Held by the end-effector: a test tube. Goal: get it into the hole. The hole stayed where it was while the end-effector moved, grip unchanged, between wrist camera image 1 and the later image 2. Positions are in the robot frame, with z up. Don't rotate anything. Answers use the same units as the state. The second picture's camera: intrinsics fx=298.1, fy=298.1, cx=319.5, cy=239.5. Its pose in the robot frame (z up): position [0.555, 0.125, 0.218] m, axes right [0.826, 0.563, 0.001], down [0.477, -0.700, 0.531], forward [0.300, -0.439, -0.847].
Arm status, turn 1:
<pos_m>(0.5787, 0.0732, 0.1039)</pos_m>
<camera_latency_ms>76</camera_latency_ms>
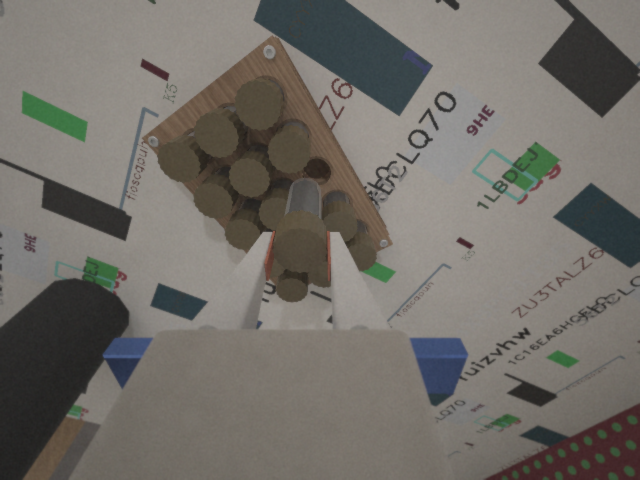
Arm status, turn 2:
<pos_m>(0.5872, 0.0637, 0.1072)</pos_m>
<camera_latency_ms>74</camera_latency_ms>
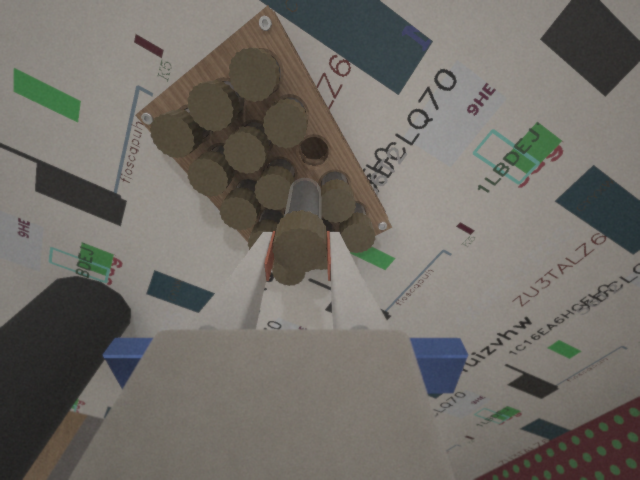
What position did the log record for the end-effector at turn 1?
(0.5787, 0.0732, 0.1039)
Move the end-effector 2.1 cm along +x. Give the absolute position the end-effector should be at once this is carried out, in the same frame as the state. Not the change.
(0.6082, 0.0637, 0.1072)
